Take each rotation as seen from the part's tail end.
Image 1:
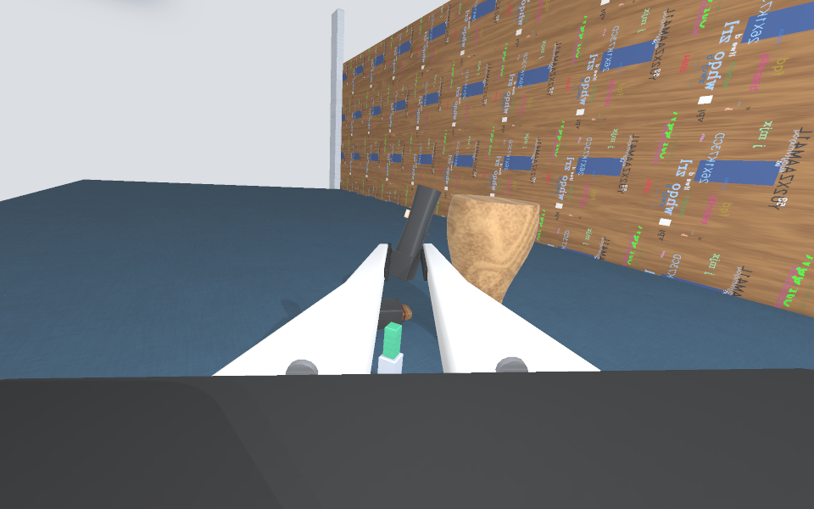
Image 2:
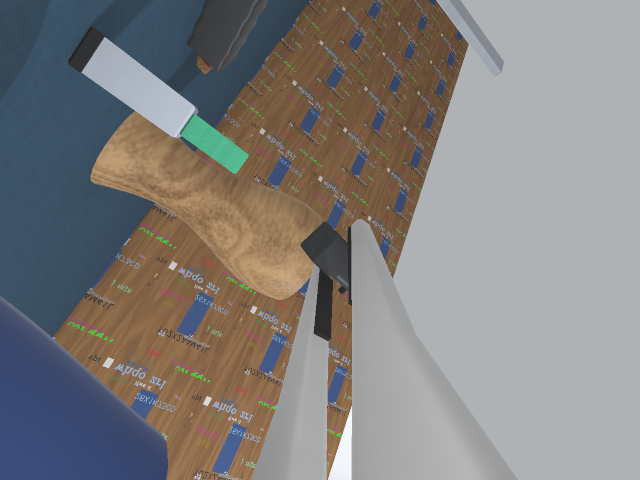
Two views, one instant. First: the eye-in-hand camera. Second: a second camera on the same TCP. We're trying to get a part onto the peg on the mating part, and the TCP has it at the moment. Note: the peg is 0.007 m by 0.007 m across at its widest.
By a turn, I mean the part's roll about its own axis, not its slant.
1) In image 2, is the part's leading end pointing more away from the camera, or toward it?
toward
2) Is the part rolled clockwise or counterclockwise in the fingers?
clockwise
